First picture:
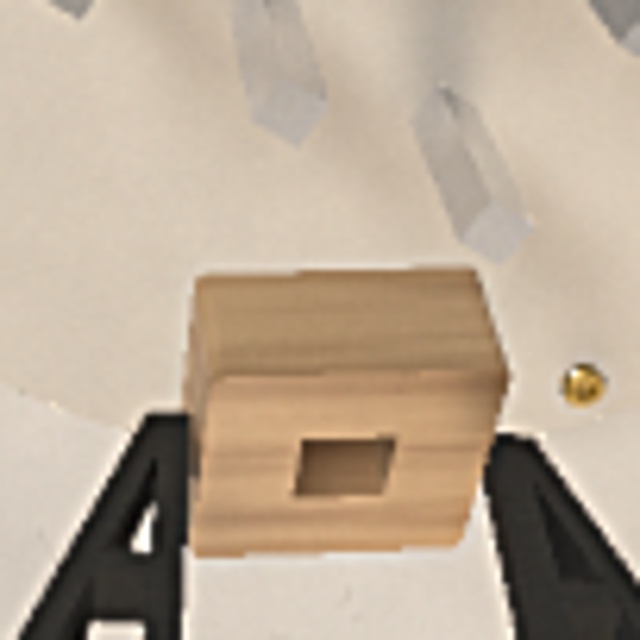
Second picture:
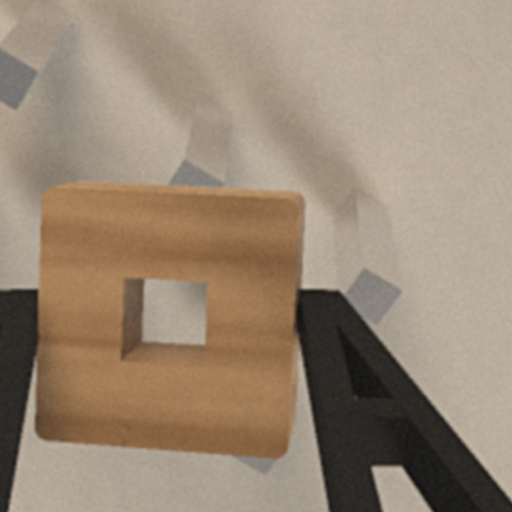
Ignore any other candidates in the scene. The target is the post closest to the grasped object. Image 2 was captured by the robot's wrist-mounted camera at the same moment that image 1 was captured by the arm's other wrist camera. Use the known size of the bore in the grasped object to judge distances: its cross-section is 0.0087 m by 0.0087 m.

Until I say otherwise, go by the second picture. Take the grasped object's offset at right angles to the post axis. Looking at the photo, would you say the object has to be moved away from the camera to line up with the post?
Yes
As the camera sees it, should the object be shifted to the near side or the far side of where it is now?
the far side
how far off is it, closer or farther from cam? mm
closer, 5 mm
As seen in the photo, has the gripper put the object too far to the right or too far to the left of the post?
It has put it too far to the right.
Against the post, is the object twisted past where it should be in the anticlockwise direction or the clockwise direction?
anticlockwise
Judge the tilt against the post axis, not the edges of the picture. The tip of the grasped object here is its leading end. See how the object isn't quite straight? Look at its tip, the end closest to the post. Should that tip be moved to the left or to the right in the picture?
Left
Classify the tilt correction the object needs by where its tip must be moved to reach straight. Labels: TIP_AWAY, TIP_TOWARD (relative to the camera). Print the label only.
TIP_TOWARD
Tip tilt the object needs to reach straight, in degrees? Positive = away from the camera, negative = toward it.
-16°
